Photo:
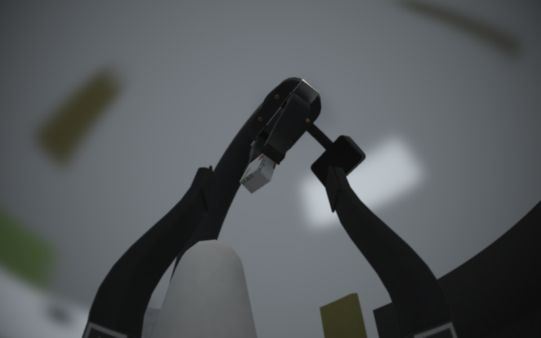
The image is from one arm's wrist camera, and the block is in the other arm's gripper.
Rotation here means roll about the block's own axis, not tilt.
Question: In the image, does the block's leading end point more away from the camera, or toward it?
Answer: Toward

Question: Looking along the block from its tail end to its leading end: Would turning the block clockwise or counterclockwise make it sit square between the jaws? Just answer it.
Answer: Clockwise
